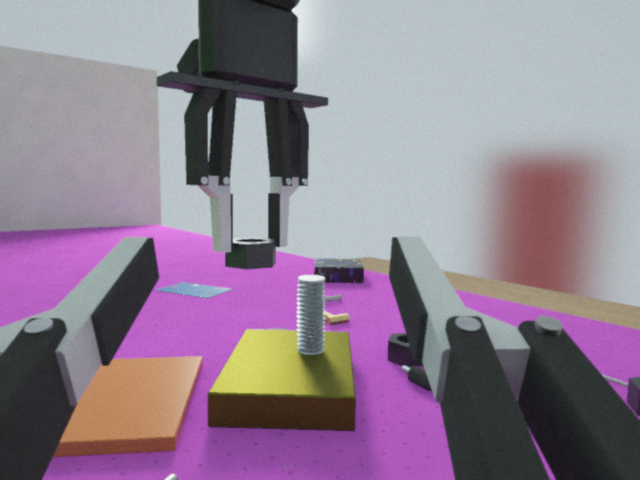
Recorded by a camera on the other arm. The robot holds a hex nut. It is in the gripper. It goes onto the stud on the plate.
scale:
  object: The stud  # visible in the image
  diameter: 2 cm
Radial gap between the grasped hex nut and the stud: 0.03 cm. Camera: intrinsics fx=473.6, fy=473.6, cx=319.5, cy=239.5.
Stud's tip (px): [311, 277]
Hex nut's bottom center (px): [251, 264]
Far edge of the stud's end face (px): [310, 275]
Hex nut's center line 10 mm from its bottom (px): [251, 250]
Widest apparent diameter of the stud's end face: 26 px
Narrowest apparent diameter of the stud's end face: 5 px
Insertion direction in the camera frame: [-0.01, 0.99, 0.12]
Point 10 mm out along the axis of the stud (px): [311, 263]
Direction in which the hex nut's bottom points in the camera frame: [-0.01, 0.99, 0.12]
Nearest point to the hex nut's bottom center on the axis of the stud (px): [311, 264]
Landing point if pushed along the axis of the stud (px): [251, 278]
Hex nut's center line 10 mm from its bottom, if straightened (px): [251, 250]
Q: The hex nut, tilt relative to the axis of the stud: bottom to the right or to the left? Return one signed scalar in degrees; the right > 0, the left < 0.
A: 0
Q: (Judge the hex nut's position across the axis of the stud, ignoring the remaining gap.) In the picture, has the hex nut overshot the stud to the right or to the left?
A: It has overshot to the left.
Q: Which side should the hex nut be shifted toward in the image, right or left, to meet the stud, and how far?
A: Right, 41.9 mm
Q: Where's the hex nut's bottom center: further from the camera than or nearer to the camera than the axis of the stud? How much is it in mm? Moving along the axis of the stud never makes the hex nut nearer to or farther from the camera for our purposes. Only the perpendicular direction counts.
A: Unclear from this view: probably between 12.0 mm nearer and 3.0 mm further. A closer look or another angle would help.
